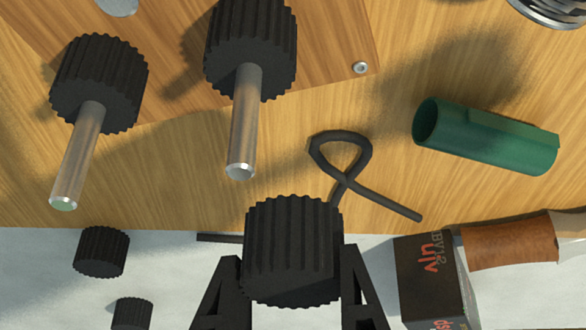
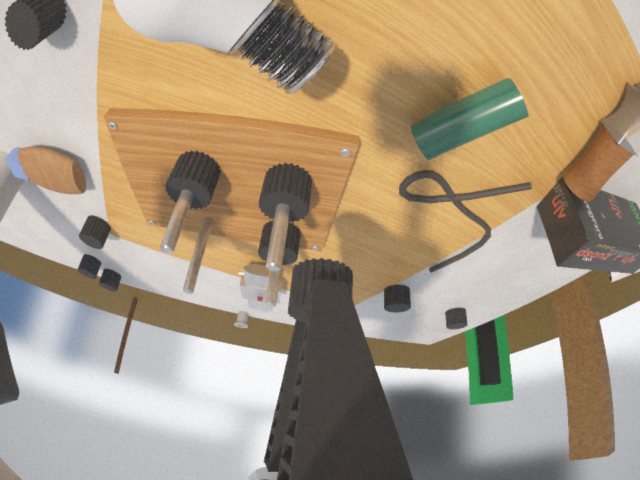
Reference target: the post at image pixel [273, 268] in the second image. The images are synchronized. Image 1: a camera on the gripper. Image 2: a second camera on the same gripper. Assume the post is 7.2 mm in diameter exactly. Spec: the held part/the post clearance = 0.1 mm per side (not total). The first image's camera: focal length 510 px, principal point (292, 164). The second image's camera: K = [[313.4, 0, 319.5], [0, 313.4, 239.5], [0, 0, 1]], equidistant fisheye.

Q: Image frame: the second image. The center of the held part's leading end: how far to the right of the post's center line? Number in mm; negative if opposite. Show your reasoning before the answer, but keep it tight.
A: Leading end at (322, 272), post at (273, 268)
Gap along the axis ≈ 2.0 mm
Pushed straight on, it lands at (323, 268)
Its miss has a component of 49.4 px to the right
Scale that way ≈ 2.26 px/mm
Offset = 49.4 / 2.26 = 21.9 mm
=> +21.9
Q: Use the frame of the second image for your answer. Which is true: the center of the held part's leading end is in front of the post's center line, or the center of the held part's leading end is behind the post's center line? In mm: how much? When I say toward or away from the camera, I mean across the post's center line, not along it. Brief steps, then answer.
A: The second image: leading end at (322, 272), post at (273, 268)
The first image: leading end at (294, 220), post at (239, 174)
Let g be the gap along the axis, d the offset away from the second image's camera, and s the offset to the right in the second image
s ≈ 21.9 mm
In the second image it looks -1.4 mm out along the axis: 0.9 g + 0.44 d - 0.04 s = -1.4
In the first image it looks 15.5 mm across the axis (right is positive): -0.87 d + 0.49 s = 15.5
Solving: g = 2.1 mm, d = -5.5 mm
=> in front, 5.5 mm
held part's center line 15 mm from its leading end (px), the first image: (293, 272)
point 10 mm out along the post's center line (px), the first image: (236, 210)
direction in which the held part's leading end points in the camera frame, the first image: [0.02, -0.81, 0.58]
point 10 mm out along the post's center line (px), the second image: (270, 288)
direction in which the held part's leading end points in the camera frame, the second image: [0.07, -0.84, 0.54]
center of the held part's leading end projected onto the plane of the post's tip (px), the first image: (294, 213)
